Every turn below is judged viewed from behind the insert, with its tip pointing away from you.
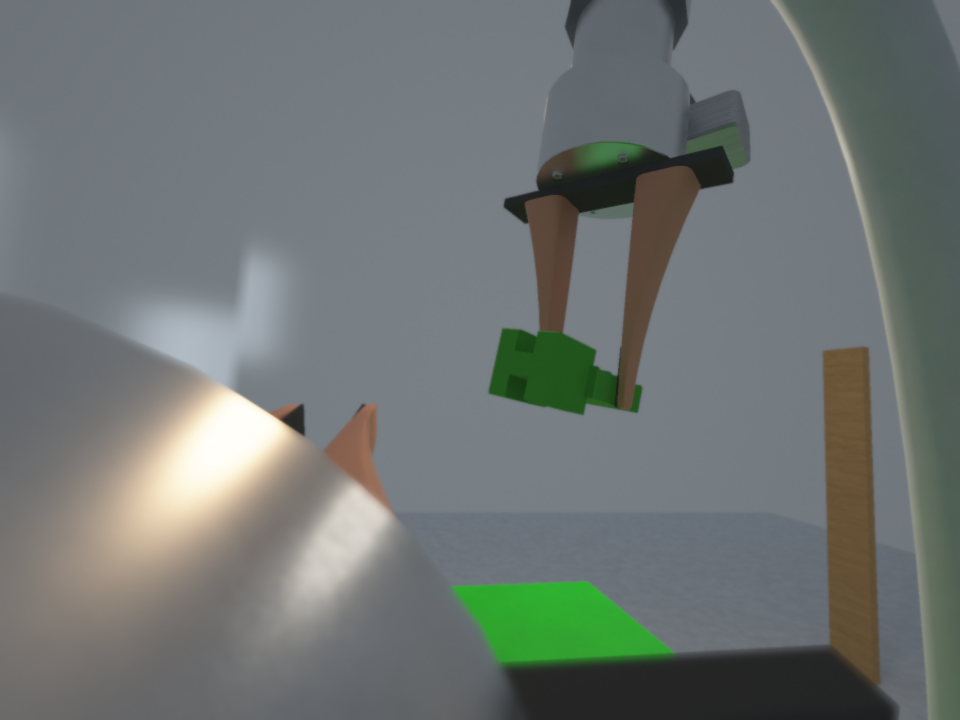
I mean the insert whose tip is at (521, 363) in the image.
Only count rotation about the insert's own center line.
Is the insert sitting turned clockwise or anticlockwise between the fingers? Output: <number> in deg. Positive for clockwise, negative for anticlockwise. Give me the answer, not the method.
-6

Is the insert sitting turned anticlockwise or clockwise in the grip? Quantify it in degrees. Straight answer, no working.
6° anticlockwise
